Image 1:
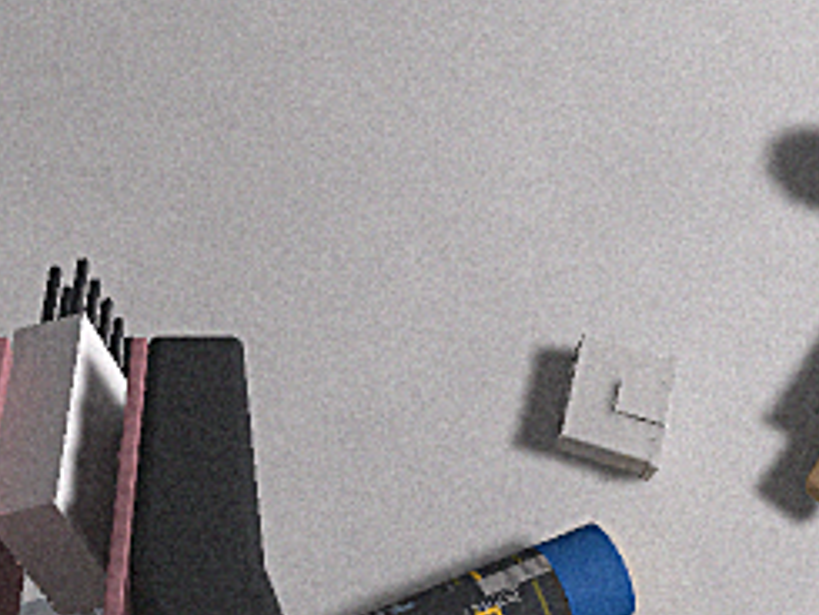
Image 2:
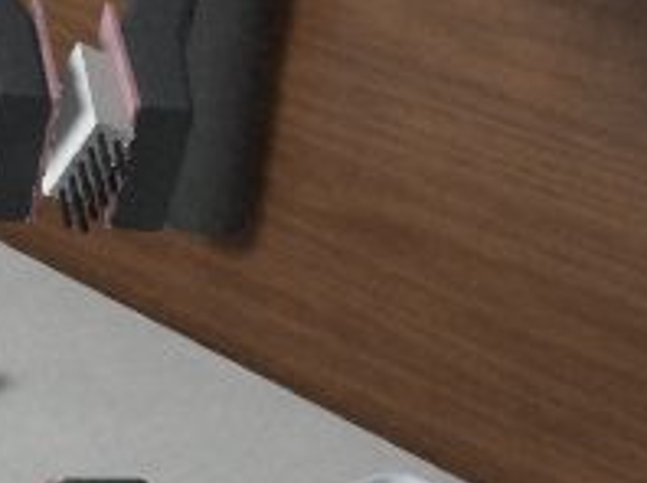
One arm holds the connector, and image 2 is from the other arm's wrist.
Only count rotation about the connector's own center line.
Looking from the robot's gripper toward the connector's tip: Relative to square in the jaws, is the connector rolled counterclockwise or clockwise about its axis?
counterclockwise
